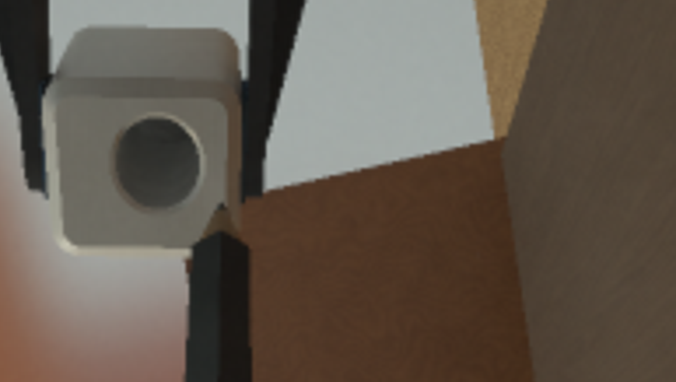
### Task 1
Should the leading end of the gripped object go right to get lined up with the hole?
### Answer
no
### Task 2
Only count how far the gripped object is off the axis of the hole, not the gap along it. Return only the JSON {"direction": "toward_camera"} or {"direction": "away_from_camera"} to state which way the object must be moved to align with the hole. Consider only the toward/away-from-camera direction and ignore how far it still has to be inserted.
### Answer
{"direction": "toward_camera"}
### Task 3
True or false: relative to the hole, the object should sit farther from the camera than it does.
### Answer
False
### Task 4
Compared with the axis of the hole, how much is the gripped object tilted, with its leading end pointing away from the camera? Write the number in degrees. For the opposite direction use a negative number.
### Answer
-6.8
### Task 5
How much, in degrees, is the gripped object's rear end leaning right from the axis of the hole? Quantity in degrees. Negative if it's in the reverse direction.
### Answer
+0.7
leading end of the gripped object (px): (221, 205)
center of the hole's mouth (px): (157, 165)
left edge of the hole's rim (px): (115, 160)
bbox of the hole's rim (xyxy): [115, 118, 199, 210]
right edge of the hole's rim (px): (199, 170)
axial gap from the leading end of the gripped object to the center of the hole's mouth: 5.5 mm
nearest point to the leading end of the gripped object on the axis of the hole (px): (155, 175)
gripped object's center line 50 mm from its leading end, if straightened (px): (218, 331)
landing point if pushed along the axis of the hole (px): (221, 194)
